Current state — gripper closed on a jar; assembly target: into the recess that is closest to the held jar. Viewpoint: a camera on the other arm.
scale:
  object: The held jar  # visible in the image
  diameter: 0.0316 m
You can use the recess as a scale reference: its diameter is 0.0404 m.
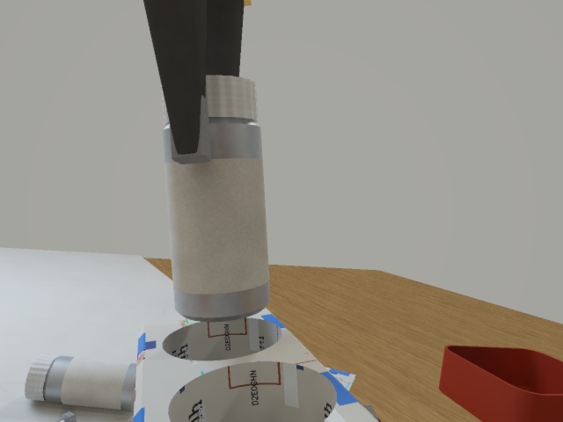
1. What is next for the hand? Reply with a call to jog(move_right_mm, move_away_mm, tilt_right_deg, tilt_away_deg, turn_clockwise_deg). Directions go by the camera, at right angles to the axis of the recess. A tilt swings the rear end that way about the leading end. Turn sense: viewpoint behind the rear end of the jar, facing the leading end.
jog(-0.8, 2.1, 0, 0, 0)
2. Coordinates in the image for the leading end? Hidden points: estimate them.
[223, 308]
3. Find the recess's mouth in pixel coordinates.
[223, 336]
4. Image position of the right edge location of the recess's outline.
[281, 329]
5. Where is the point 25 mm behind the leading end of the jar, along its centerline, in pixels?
[219, 234]
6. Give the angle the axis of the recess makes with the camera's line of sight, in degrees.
70
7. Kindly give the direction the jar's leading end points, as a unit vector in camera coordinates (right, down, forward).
[0.05, 1.00, 0.07]
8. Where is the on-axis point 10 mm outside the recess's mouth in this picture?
[221, 307]
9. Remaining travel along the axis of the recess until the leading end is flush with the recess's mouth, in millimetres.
10.2 mm
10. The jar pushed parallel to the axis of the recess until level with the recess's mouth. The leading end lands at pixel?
[225, 338]
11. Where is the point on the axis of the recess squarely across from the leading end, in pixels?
[221, 306]
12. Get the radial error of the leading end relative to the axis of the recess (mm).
2.2
